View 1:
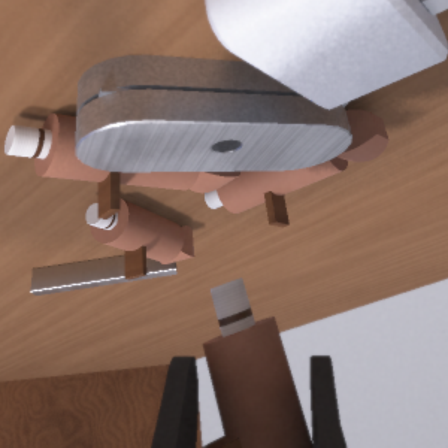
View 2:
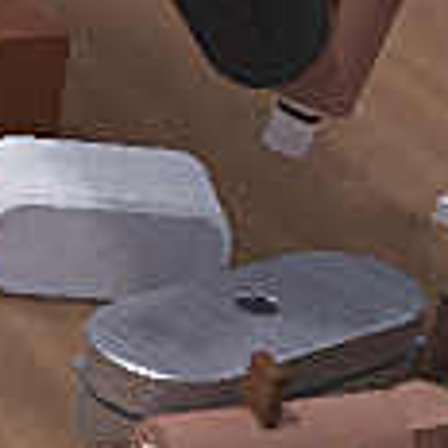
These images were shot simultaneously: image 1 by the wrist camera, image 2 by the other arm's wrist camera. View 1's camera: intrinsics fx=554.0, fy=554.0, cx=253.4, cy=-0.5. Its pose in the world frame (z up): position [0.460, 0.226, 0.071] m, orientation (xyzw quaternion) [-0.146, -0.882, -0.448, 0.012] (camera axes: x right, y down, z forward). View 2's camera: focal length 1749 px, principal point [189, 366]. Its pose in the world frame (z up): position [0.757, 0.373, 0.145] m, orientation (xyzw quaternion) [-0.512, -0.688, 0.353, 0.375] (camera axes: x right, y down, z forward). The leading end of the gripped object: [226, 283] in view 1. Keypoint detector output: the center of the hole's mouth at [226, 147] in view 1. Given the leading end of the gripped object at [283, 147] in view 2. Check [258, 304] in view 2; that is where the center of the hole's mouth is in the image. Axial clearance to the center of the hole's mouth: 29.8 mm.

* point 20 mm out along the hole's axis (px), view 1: [237, 232]
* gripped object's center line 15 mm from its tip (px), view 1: [247, 363]
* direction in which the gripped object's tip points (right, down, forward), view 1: [-0.31, -0.85, 0.43]
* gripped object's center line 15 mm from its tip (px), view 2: [321, 61]
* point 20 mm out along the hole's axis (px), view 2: [280, 196]
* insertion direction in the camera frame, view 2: [-0.16, 0.87, 0.47]
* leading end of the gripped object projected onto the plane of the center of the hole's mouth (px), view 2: [251, 312]
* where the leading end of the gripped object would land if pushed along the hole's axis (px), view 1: [211, 149]
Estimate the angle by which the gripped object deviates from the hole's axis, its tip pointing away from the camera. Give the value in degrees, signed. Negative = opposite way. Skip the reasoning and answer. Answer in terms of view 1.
-10
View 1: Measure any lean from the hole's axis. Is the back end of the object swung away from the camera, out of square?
Yes
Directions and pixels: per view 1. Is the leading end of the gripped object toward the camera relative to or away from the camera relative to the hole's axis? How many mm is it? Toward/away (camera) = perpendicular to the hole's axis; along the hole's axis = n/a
0.3 mm away
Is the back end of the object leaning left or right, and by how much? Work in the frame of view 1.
Right, 10°
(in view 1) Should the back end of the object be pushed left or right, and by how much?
Left, 10°
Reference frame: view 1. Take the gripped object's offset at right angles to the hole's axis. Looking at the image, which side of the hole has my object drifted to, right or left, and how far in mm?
Left, 3.7 mm
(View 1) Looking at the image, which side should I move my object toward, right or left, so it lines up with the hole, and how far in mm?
Right, 3.7 mm
